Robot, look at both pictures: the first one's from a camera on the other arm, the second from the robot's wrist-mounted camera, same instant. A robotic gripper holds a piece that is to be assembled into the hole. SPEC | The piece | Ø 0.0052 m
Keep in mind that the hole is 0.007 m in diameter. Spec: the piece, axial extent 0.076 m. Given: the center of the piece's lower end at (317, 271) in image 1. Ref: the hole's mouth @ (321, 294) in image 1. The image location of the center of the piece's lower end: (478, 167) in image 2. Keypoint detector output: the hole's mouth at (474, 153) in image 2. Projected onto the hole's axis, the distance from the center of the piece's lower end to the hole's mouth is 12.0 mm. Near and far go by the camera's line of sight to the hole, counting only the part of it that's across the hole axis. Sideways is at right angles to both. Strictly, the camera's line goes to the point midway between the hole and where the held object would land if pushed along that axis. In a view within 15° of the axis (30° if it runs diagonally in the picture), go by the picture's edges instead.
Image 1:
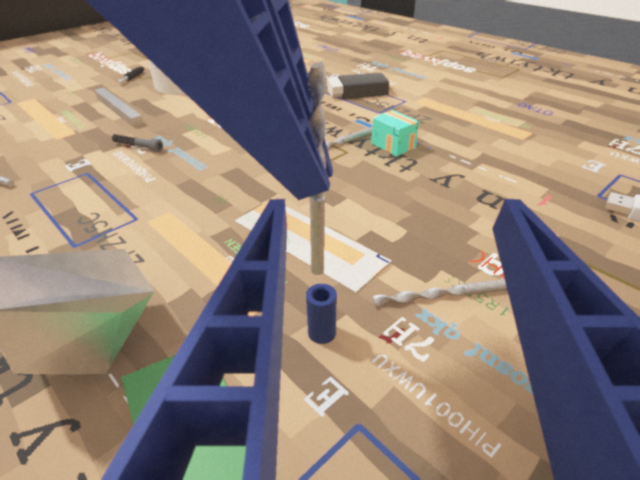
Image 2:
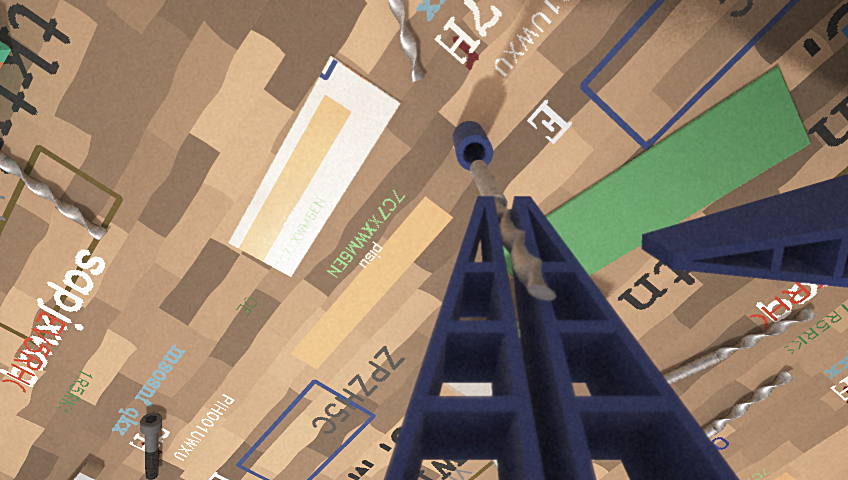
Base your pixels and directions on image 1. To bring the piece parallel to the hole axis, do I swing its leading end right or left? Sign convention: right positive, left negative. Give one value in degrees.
1
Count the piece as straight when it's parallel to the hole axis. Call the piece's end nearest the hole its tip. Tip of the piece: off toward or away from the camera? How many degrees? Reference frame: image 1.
Away, 2°
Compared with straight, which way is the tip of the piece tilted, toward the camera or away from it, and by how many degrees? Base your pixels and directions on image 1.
Away from the camera, 2°
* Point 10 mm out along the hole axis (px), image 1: (321, 275)
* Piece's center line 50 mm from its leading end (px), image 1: (317, 152)
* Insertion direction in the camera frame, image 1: [0.01, 0.78, 0.63]
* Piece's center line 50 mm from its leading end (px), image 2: (510, 230)
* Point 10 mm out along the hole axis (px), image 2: (477, 161)
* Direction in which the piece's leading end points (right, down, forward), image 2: [-0.03, -0.40, 0.92]
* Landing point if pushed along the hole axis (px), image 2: (474, 157)
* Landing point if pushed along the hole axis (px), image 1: (318, 293)
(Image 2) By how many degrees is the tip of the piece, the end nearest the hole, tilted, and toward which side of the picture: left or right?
2° to the left
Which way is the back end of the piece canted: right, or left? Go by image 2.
It's canted right.
